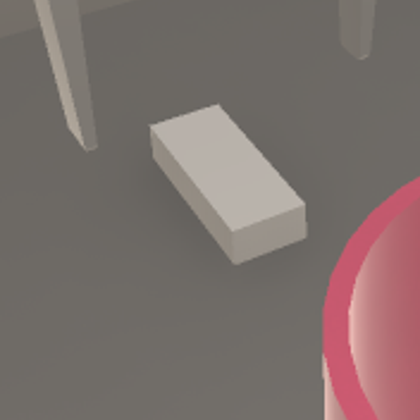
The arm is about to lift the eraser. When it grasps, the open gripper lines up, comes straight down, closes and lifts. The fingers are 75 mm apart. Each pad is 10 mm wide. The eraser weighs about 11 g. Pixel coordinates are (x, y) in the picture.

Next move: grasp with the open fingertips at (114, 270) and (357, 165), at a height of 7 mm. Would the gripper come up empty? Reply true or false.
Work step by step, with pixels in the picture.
Way in: clear.
The fingers overlap it by 5 mm from their tips.
Width at the pads: 22 mm
Once gripped, the pads press on it about 5° from head-on.
Weight: about 11 g
Center of mass: (225, 180), 16 mm horizontally from the middle of where it's gripped
The pads can hold that.
Answer: false
